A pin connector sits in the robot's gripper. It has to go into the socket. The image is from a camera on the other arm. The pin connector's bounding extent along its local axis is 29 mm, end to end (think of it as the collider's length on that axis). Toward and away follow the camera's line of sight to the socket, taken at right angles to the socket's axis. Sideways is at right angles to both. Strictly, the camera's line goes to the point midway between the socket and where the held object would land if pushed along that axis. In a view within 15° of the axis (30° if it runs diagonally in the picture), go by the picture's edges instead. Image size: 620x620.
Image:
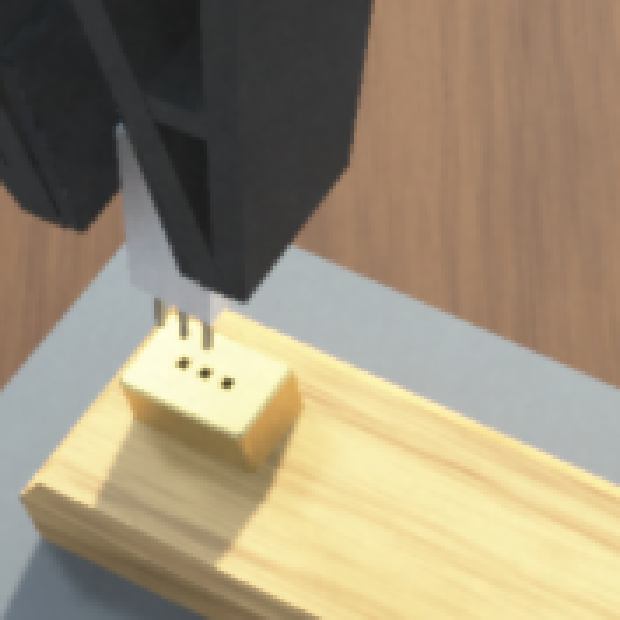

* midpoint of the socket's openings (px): (205, 372)
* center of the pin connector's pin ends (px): (184, 336)
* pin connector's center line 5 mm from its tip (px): (182, 305)
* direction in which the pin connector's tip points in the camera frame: [-0.19, 0.56, 0.81]
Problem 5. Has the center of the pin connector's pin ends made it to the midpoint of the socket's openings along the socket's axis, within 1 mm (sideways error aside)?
no
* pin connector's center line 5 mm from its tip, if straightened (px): (172, 306)
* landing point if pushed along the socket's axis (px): (201, 379)
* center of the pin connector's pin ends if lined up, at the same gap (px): (188, 330)
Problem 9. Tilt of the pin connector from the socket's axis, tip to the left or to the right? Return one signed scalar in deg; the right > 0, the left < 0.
-10
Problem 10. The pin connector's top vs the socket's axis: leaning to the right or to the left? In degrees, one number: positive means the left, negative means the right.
-10
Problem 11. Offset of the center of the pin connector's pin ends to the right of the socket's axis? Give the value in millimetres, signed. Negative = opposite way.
-0.6
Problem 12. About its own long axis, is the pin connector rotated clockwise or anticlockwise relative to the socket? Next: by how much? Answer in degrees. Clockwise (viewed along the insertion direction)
1 degree anticlockwise
